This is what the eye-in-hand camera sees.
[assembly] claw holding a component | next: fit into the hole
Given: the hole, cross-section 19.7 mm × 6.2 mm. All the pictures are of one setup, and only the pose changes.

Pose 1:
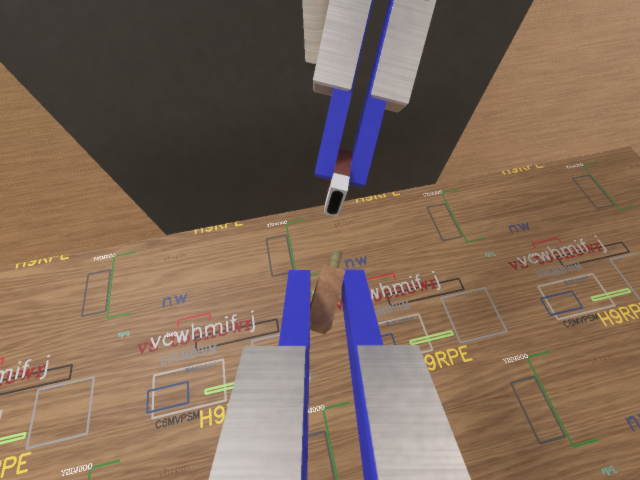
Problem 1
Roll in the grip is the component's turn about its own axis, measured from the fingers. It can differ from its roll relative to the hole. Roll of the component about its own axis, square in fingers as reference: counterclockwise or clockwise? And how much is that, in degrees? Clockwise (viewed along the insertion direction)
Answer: clockwise, 6°
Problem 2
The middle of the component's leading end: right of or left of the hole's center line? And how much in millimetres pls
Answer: right, 4.8 mm
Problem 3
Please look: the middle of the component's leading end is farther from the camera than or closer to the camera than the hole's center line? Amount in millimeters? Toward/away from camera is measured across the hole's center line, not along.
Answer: farther, 5.1 mm
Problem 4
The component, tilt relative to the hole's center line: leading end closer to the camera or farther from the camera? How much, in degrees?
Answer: closer, 9°
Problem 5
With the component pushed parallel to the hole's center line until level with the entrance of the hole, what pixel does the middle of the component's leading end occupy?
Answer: (342, 210)

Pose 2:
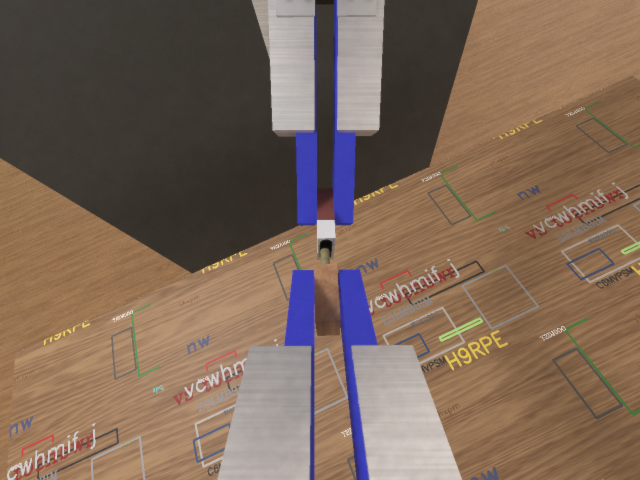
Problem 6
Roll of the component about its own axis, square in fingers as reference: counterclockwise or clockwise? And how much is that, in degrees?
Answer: counterclockwise, 3°
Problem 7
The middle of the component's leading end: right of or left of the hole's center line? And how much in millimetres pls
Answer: left, 0.4 mm
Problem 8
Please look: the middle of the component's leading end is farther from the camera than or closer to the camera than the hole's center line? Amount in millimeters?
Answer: farther, 0.3 mm
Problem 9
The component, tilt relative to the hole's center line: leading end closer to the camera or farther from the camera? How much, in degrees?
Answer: farther, 2°
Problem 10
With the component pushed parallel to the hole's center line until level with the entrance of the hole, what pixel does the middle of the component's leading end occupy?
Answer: (324, 250)

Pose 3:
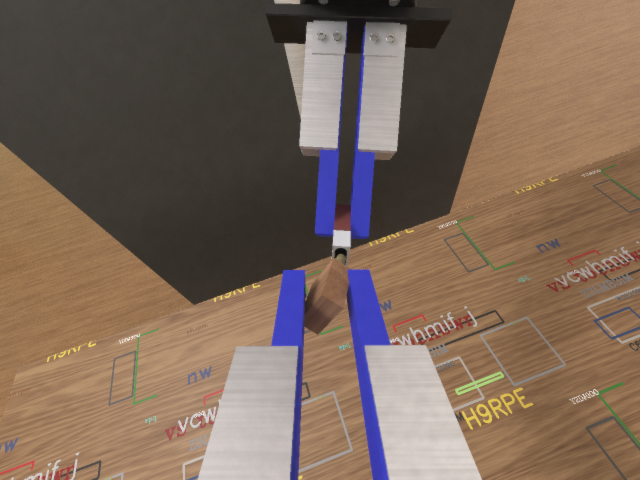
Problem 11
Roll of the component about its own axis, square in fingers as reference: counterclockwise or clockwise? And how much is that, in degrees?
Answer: clockwise, 30°
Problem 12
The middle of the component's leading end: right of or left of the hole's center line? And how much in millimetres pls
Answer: left, 2.6 mm
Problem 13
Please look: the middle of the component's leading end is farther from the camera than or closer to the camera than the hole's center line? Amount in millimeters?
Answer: farther, 0.9 mm
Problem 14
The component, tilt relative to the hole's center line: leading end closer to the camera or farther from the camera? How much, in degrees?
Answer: farther, 17°
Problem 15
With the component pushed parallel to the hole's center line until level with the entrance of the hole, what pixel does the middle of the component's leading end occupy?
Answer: (334, 261)

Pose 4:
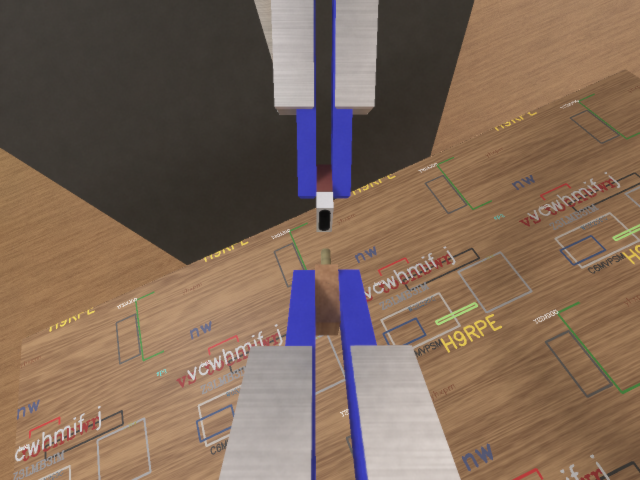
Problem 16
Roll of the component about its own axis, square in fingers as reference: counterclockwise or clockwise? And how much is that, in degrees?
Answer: 0°
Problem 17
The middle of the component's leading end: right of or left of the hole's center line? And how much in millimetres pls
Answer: 0.0 mm
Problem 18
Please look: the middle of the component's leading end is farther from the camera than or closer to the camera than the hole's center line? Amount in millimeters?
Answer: 0.0 mm
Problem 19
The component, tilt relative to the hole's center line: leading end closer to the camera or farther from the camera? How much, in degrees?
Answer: 0°
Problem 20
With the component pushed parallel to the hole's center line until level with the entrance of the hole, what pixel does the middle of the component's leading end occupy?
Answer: (324, 220)

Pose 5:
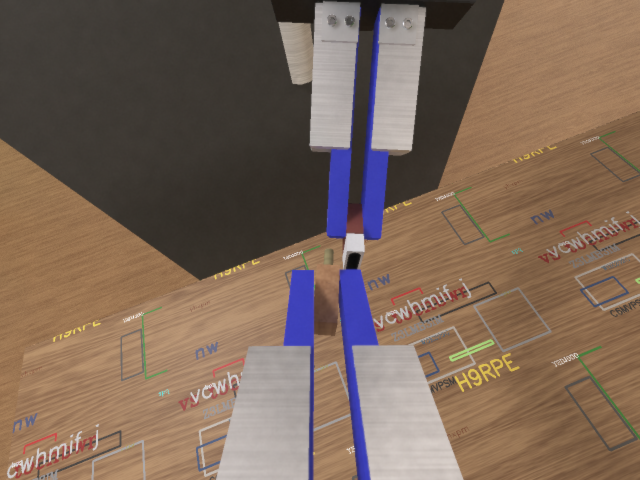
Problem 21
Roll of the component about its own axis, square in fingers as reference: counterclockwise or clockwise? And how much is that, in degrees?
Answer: 0°
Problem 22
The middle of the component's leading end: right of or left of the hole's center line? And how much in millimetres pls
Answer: left, 12.4 mm
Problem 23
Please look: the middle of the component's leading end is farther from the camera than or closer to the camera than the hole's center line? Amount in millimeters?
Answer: closer, 8.0 mm
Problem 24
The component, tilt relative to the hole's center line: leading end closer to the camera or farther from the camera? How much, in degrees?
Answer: closer, 2°
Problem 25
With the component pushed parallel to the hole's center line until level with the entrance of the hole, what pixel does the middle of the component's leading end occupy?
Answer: (328, 254)

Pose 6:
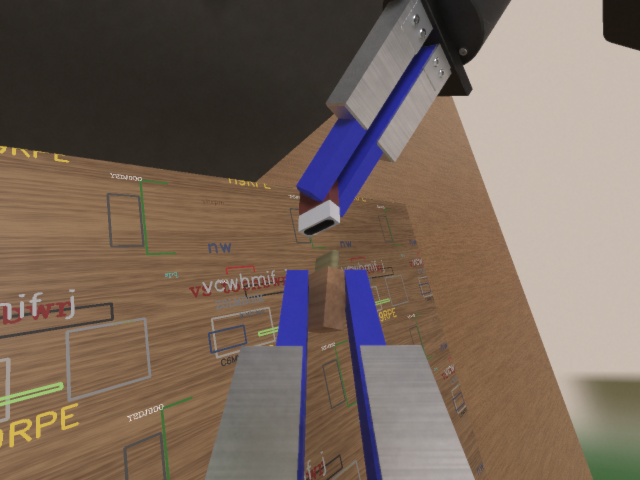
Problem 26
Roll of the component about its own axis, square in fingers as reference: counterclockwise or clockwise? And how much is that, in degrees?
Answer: clockwise, 30°
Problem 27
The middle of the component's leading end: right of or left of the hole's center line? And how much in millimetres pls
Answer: right, 4.1 mm
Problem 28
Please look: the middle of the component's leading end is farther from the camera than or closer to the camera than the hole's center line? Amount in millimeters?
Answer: closer, 2.9 mm
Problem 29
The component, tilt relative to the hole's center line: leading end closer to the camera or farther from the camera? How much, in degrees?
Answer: closer, 7°
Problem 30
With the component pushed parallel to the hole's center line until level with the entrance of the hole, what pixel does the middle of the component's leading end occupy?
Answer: (326, 224)

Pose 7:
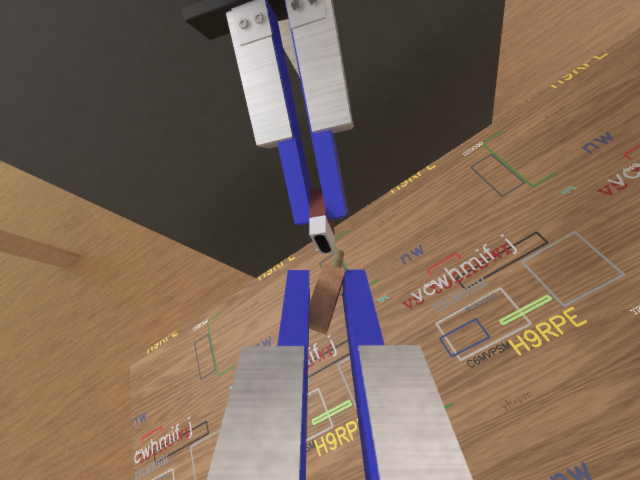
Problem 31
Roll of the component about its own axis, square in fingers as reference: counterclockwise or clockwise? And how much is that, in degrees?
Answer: counterclockwise, 1°
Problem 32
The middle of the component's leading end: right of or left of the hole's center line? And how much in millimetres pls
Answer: right, 8.2 mm
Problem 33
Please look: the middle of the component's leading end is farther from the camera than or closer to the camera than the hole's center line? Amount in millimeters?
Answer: closer, 7.6 mm
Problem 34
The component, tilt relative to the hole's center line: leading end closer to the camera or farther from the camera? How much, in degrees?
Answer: closer, 5°
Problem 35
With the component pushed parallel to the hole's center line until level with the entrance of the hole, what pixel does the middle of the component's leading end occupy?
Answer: (338, 236)
